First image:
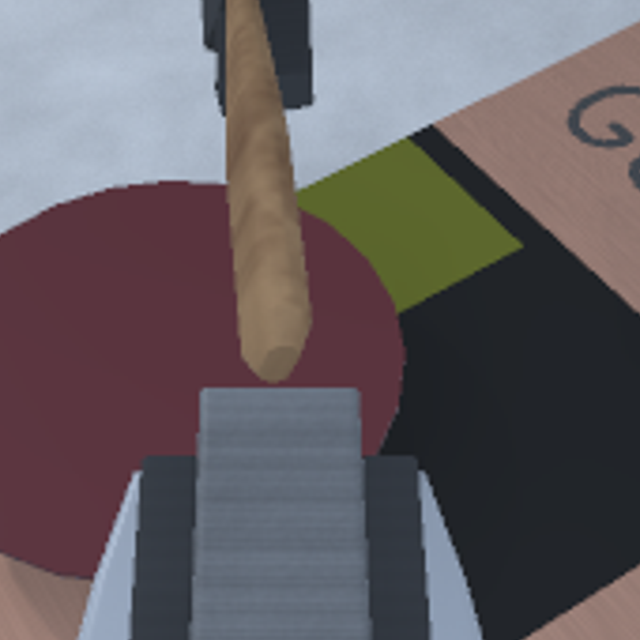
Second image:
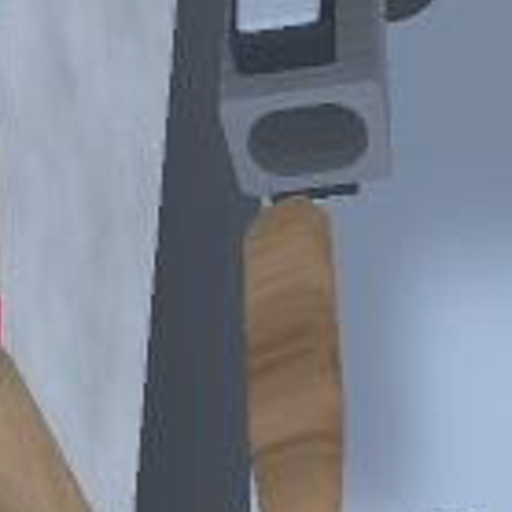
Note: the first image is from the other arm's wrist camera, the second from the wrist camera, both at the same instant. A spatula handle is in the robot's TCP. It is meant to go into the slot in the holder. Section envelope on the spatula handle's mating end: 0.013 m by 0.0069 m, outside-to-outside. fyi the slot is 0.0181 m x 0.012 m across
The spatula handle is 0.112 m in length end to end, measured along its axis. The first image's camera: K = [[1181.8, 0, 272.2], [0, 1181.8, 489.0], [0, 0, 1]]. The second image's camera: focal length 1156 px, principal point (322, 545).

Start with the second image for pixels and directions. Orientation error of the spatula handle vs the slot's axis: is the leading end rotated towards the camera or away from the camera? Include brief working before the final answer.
If it were straight, the spatula handle would be seen about 42° from end-on
It's seen about 46° from end-on
Its tail end leans 46 - 42 = 4° away from the camera, so its leading end points towards the camera
Answer: Towards
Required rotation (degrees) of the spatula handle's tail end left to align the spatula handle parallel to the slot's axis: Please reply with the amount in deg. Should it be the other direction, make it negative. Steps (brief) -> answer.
Leading end at (286, 210)
30 mm back along its center line: (294, 384)
If it were straight, that would be at (281, 374)
The difference has a component of 13.3 px right
At about 7.84 px/mm, that's 13.3 / 7.84 = 1.7 mm
Its tail end leans asin(1.7 / 30) = 3° that way, so its leading end points left
Answer: 3
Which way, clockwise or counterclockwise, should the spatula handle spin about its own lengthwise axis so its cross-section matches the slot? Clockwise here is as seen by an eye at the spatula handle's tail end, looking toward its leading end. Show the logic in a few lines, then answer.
Across its leading end, its midline runs from (262, 220) to (310, 200)
Matched to the slot, that would run from (259, 214) to (313, 206)
So it's rolled about 18° counterclockwise
Answer: Clockwise
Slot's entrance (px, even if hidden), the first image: (279, 446)
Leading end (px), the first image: (278, 364)
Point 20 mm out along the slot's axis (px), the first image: (278, 312)
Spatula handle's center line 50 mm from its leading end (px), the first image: (249, 80)
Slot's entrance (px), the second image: (307, 141)
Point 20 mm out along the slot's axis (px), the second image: (306, 237)
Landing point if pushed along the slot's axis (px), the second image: (288, 143)
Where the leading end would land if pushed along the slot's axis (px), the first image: (279, 460)
